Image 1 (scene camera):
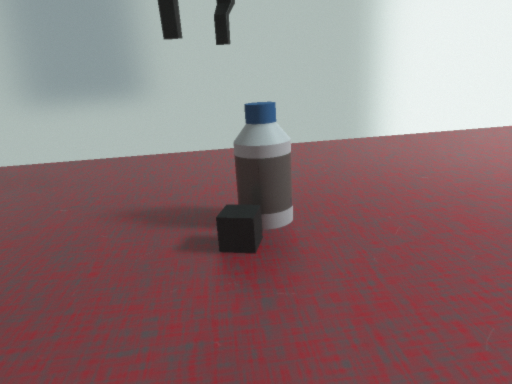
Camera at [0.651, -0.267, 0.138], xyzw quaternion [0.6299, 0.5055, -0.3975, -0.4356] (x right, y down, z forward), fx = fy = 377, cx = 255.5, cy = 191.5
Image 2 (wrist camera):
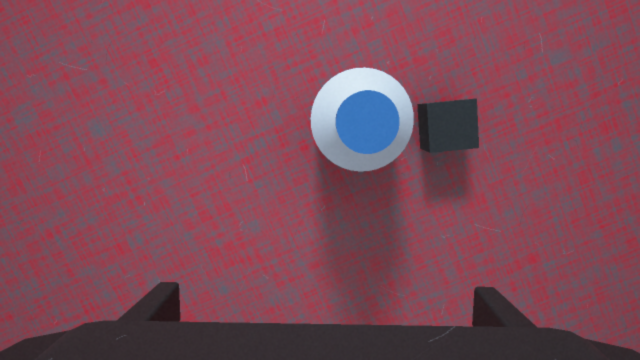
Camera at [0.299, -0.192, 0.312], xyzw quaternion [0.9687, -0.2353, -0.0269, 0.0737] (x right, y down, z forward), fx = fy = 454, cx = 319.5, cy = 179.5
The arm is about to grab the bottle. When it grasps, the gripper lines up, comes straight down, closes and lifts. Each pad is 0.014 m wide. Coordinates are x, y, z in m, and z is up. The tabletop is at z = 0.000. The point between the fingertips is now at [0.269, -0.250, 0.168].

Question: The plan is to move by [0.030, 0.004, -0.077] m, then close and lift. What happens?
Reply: The fingers miss it, and close on air.

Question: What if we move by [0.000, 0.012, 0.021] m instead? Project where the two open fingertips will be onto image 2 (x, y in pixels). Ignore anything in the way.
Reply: [136, 299] and [479, 305]

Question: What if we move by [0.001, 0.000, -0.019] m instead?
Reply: [196, 280] and [458, 284]

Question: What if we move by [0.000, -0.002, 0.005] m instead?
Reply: [177, 312] and [480, 317]

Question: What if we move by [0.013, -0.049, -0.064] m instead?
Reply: [293, 320] and [497, 323]
